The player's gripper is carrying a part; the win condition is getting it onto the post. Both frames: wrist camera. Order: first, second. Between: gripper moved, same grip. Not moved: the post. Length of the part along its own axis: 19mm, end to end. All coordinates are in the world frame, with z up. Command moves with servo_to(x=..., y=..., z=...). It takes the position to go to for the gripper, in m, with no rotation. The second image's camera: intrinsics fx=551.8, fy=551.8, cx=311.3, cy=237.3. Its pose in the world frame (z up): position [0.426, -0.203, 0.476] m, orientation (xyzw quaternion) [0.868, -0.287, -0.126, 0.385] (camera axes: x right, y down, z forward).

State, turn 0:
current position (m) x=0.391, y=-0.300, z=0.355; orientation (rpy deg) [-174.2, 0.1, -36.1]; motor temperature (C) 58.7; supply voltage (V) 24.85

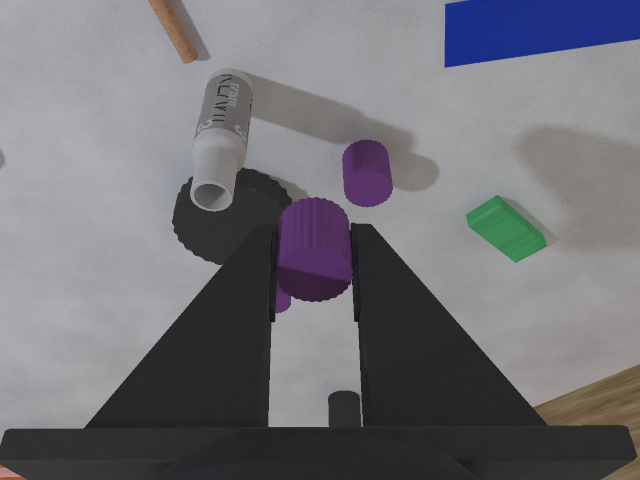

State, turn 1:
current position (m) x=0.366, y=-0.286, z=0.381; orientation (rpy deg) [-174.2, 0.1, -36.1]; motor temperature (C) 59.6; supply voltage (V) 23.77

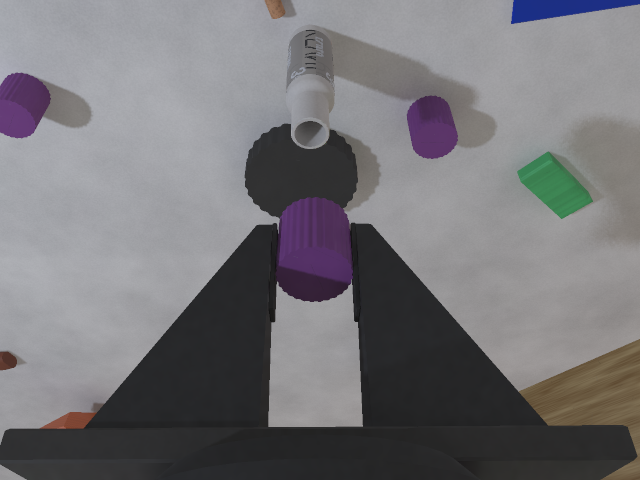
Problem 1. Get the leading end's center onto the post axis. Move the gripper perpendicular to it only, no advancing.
servo_to(x=0.364, y=-0.287, z=0.381)
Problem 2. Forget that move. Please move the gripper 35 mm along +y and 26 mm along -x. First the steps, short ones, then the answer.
Now at x=0.366, y=-0.286, z=0.381
Move by x=-0.026, y=0.035, z=0.000
x: 0.366 - 0.026 = 0.340
y: -0.286 + 0.035 = -0.251
z: 0.381 + 0.000 = 0.381
Final answer: servo_to(x=0.340, y=-0.251, z=0.381)
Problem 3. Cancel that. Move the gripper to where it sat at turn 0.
servo_to(x=0.391, y=-0.300, z=0.355)
